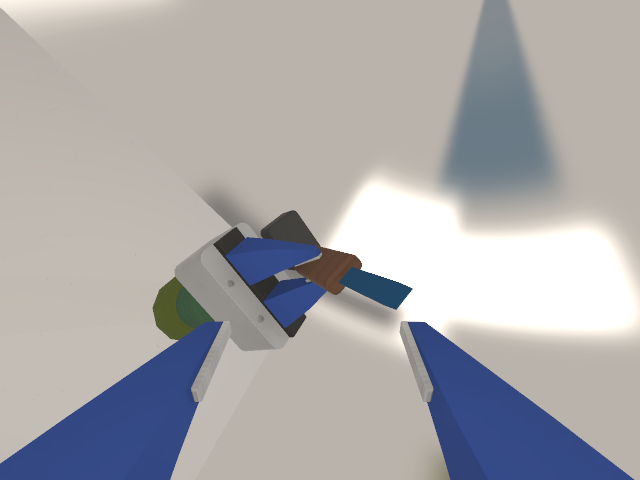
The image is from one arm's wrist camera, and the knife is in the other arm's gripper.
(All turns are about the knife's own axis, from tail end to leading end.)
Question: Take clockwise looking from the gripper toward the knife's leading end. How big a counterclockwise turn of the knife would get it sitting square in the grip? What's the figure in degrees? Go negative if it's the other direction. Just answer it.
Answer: 8
